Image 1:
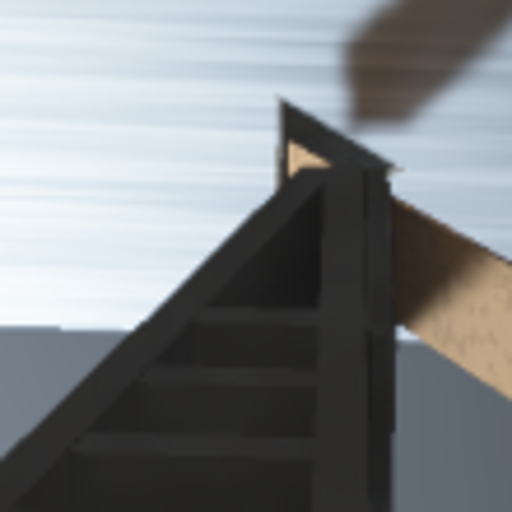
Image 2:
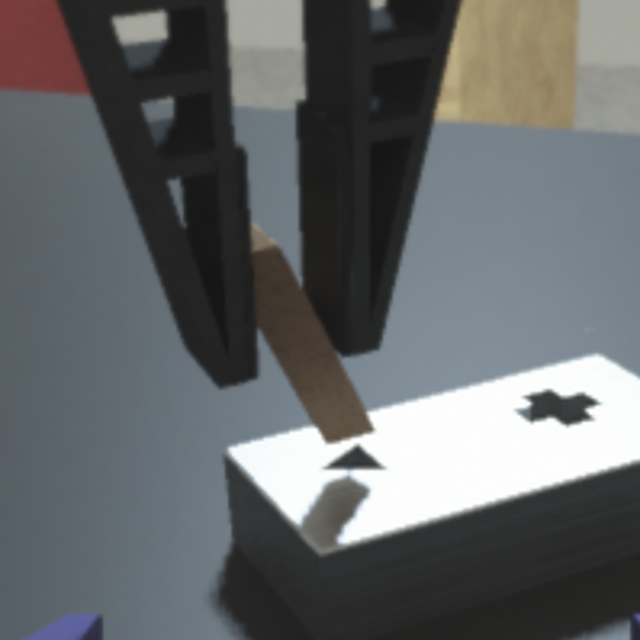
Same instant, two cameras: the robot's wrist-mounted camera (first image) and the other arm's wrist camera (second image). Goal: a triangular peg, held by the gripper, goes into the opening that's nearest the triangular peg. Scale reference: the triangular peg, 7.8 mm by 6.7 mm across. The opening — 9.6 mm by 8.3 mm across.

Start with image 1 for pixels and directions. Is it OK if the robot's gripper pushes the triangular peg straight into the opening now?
Not yet. Swing the triangular peg's tail end 24.4° left and 9.3° away from the camera, pivoting on its tip. Then guide it straight in.

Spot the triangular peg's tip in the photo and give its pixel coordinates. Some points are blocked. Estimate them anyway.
(318, 192)

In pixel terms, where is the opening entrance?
(319, 165)

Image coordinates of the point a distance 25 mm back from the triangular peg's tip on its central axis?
(484, 291)

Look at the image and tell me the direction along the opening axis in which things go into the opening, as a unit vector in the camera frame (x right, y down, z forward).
[0.02, -0.24, 0.97]

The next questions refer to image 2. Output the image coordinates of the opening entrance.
(354, 460)

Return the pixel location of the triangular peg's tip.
(352, 429)

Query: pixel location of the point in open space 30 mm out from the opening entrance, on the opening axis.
(343, 258)

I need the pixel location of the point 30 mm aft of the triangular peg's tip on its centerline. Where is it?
(266, 271)

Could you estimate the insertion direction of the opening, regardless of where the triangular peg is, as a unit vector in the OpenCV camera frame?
[0.04, 0.86, 0.51]

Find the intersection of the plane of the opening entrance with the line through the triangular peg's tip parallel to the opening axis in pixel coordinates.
(354, 461)

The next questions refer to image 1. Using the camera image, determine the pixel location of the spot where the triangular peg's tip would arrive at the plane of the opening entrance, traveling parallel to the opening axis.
(319, 166)

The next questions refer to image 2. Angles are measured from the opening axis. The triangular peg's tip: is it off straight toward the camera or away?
Away, by 18.1°.
